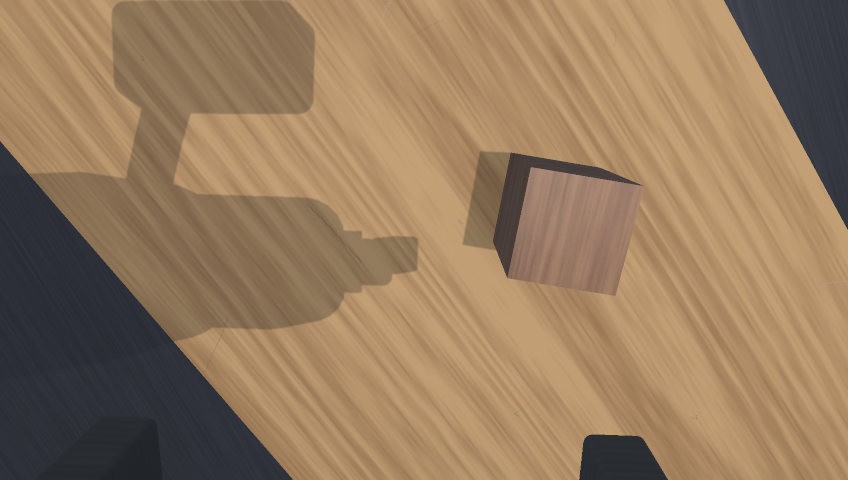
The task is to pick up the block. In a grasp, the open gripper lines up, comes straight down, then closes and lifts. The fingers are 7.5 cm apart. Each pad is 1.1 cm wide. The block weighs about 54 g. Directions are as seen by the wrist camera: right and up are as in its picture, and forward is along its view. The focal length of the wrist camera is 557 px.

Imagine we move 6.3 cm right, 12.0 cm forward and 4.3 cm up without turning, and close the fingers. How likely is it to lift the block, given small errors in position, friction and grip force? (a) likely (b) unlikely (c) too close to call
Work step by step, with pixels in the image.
Open fingertips: (463, 226) and (653, 232)
Their height above the table: 3.3 cm
Way in: clear.
The fingers overlap it by 2.1 cm from their tips.
Width at the pads: 4.1 cm
Once gripped, the pads press on it about 5° from head-on.
Weight: about 54 g
Center of mass: (558, 217), 0.3 cm horizontally from the middle of where it's gripped
The pads can hold that.
Answer: a

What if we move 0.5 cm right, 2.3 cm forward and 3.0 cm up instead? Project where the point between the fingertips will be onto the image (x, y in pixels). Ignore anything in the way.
(404, 282)

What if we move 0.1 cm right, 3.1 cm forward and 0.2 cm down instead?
(384, 415)

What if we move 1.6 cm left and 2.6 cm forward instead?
(311, 414)

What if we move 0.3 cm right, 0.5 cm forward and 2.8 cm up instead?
(387, 302)
